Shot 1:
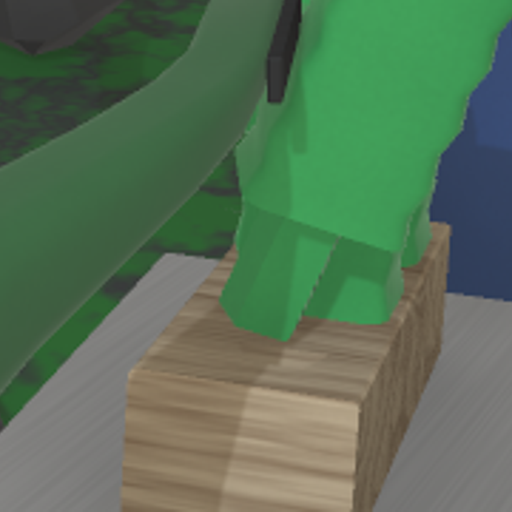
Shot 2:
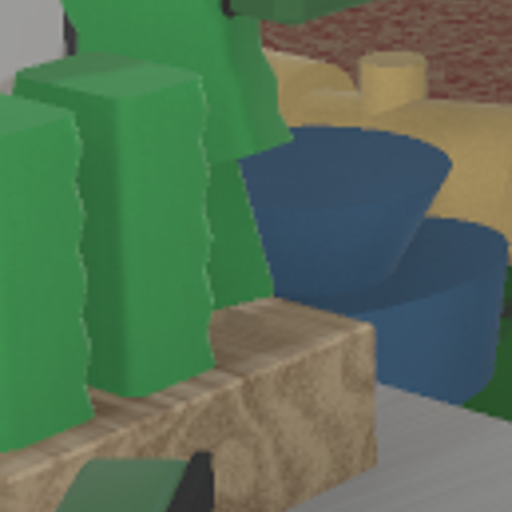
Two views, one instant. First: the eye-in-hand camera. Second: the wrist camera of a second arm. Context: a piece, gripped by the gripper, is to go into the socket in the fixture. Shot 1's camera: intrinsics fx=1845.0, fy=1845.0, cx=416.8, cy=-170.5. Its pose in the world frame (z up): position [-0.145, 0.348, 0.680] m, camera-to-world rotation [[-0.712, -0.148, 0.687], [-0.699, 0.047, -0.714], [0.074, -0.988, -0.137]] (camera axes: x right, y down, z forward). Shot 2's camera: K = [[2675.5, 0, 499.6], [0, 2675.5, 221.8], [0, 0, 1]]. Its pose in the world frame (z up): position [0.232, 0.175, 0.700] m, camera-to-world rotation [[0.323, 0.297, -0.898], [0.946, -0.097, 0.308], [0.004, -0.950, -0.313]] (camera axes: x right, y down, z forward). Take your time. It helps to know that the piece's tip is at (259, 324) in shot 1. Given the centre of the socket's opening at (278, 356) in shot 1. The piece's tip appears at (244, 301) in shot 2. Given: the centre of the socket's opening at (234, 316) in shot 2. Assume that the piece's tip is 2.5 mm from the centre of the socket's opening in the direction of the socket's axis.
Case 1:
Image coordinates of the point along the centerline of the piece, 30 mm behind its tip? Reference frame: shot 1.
(385, 56)
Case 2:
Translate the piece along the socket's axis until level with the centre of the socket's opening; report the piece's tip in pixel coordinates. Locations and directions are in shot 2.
(245, 324)
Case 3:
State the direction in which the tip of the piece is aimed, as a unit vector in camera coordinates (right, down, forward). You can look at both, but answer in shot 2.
[0.27, 0.96, 0.08]
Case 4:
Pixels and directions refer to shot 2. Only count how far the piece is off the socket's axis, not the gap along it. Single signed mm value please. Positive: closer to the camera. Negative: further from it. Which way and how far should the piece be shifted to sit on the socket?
-2.3
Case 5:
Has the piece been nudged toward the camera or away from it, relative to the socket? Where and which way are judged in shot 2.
Toward it
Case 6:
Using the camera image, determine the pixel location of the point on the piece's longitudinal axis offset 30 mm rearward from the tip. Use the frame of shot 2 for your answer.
(162, 16)
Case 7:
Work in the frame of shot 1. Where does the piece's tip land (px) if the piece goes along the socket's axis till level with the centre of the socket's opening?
(257, 349)
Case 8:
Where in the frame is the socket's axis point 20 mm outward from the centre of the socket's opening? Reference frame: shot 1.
(291, 155)
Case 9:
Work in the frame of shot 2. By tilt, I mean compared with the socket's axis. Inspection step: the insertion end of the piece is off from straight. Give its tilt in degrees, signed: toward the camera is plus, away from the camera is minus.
15.0°
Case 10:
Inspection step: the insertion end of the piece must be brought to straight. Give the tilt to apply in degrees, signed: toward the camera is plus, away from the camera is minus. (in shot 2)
-15.0°
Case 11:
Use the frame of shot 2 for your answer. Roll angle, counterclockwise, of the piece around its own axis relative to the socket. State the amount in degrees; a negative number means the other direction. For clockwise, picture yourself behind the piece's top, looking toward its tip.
21.9
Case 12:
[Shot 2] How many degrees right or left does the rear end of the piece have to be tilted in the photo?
14.3° right.
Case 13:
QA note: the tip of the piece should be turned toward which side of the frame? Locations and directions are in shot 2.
Left
